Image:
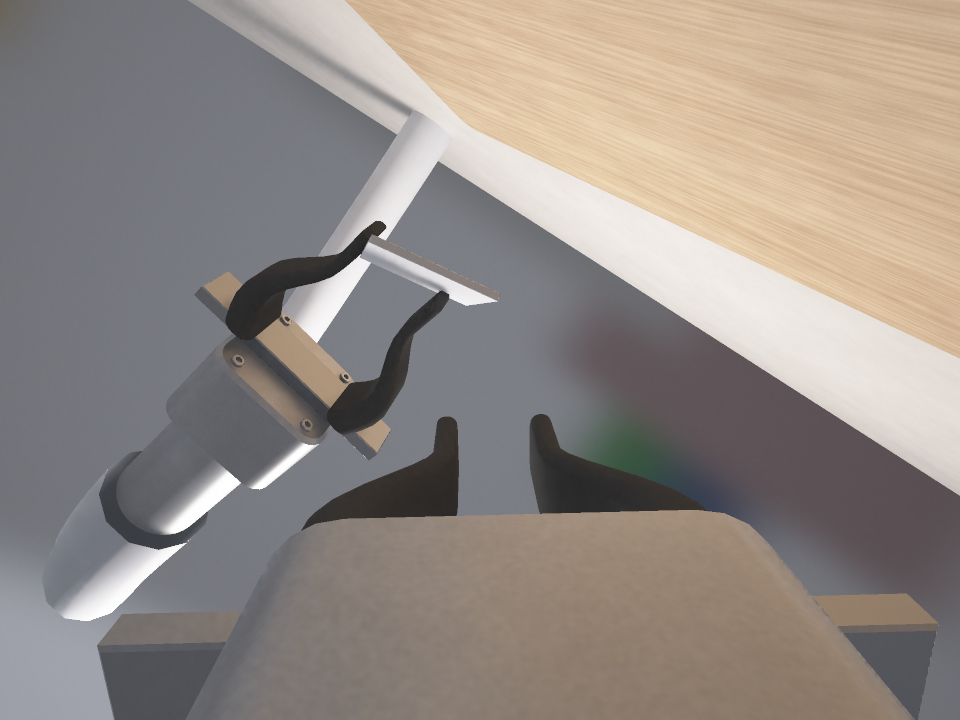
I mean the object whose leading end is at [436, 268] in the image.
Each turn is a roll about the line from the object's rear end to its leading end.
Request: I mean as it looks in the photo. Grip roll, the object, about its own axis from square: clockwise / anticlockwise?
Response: Anticlockwise
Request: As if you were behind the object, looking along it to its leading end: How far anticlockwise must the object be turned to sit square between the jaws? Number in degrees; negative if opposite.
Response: 23
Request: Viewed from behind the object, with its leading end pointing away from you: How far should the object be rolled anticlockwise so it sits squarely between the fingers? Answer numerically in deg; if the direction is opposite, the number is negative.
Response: 23
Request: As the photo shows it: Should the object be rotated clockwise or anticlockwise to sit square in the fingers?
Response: Clockwise
